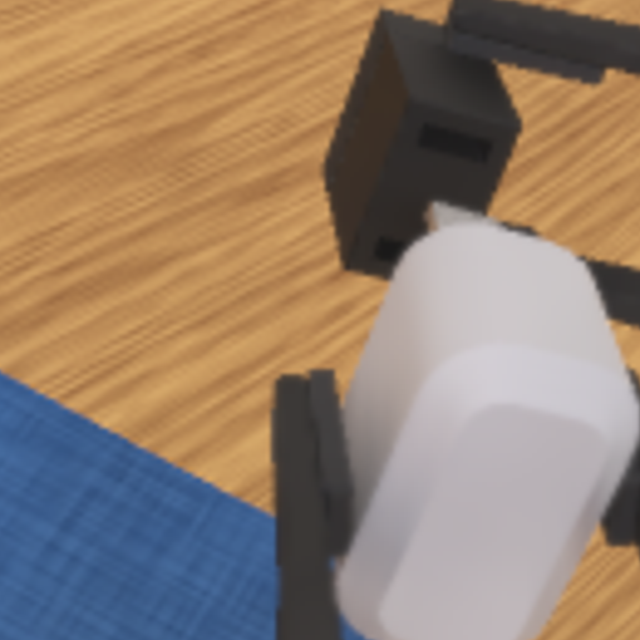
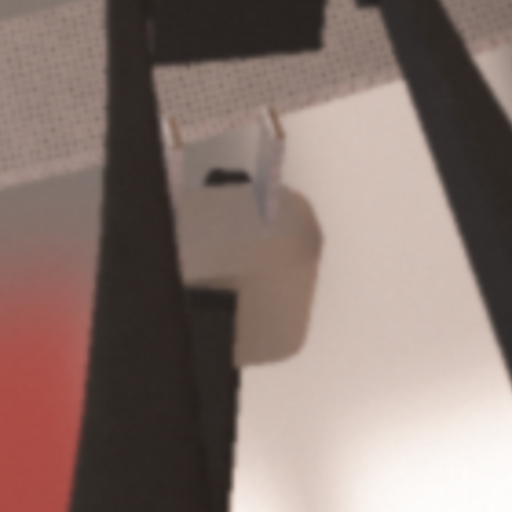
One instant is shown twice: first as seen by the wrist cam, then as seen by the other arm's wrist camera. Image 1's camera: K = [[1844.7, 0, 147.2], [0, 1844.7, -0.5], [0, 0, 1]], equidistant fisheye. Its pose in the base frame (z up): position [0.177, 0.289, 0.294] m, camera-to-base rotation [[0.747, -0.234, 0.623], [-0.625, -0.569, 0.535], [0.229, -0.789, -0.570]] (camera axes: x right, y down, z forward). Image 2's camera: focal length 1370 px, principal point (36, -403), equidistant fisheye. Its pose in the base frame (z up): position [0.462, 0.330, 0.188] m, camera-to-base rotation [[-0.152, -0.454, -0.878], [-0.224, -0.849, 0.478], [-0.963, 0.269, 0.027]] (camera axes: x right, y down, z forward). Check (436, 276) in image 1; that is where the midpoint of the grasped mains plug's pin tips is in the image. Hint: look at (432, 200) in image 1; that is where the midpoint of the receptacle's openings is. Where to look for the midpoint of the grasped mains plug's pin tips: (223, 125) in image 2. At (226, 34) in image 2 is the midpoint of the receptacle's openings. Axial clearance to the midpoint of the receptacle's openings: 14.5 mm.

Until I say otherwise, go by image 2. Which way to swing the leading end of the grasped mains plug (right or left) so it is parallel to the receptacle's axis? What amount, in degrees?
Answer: Left, 1.4 degrees
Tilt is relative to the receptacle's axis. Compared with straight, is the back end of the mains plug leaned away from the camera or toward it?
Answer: Away from the camera
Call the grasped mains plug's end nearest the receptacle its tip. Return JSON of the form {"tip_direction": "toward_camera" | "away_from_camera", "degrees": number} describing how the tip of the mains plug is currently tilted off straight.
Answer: {"tip_direction": "toward_camera", "degrees": 2.6}
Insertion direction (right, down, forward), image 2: [-0.02, -0.97, -0.25]
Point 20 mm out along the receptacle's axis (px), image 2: (218, 168)
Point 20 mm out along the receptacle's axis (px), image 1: (465, 304)
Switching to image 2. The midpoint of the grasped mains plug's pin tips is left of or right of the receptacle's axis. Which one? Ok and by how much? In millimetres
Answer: Right, 0.3 mm
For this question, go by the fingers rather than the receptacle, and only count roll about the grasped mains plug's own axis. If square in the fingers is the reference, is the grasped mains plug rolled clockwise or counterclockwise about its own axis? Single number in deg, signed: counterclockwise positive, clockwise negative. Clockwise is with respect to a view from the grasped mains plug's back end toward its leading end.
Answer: -16.8
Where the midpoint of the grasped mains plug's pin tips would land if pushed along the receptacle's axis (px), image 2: (229, 27)
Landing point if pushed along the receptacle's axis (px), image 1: (415, 202)
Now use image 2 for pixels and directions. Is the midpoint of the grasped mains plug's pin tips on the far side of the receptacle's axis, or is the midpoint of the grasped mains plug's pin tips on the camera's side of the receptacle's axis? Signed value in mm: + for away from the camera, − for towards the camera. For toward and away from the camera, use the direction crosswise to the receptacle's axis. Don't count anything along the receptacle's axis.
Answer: 1.7
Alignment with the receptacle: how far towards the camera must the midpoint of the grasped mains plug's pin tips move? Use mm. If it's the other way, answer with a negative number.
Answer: 1.7
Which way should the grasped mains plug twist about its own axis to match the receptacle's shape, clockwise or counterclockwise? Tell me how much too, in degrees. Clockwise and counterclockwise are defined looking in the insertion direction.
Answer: 0.0 degrees
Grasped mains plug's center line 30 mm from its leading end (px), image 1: (476, 460)
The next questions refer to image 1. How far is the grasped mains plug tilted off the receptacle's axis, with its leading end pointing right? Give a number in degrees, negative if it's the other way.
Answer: 2.0
